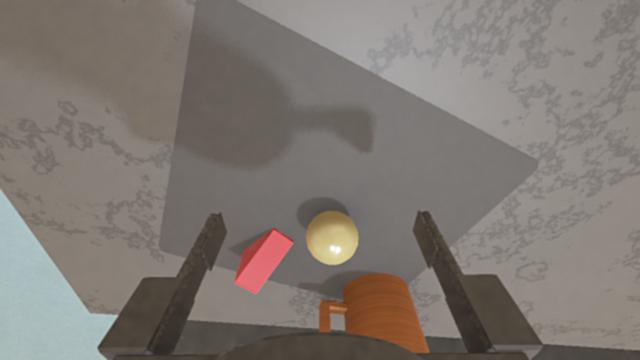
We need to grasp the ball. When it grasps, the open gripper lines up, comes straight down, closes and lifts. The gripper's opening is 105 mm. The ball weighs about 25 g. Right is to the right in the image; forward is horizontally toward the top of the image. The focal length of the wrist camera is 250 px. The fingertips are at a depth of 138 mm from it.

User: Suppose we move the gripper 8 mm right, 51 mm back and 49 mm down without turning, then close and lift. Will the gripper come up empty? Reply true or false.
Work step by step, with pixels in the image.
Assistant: Open fingertips: [265, 225] and [392, 224]
Their height above the table: 17 mm
Way in: clear.
The fingers overlap it by 26 mm from their tips.
Width at the pads: 42 mm
Once gripped, the pads press on it about 10° from head-on.
Weight: about 25 g
Center of mass: [332, 237], 9 mm horizontally from the middle of where it's gripped
The pads can hold that.
Answer: false

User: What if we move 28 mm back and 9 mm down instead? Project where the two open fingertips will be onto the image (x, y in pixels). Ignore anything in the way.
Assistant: [238, 244] and [400, 242]

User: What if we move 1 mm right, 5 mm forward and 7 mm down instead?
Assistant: [228, 207] and [414, 205]

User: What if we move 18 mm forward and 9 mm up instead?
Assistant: [210, 208] and [429, 205]
